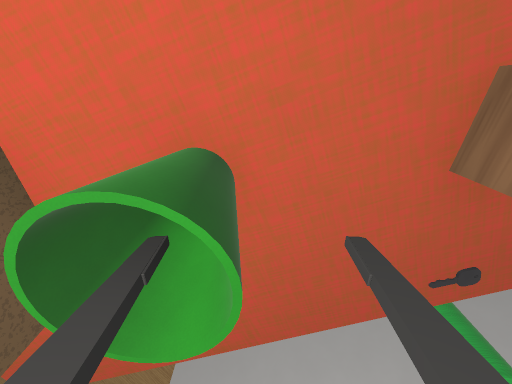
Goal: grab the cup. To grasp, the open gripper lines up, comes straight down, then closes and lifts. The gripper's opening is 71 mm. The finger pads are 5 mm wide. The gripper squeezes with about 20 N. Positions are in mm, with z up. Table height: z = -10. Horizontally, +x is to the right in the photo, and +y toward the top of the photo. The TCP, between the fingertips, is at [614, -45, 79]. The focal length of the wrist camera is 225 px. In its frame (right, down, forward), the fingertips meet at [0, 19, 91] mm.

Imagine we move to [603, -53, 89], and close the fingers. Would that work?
Yes
